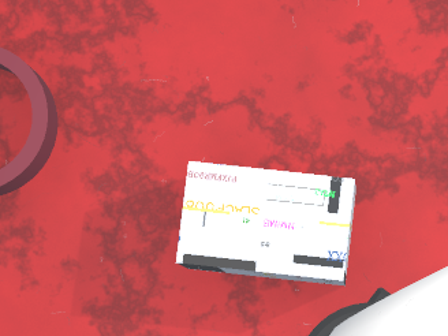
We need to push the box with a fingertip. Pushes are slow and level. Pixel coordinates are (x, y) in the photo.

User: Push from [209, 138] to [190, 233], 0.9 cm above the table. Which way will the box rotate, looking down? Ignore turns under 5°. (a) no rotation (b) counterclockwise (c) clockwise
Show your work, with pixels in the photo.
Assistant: In the photo, it goes mostly down.
The center of mass is at [268, 224].
The push's line passes left of the center of mass.
Pushing down, left of the center of mass, turns it counterclockwise.
Answer: b
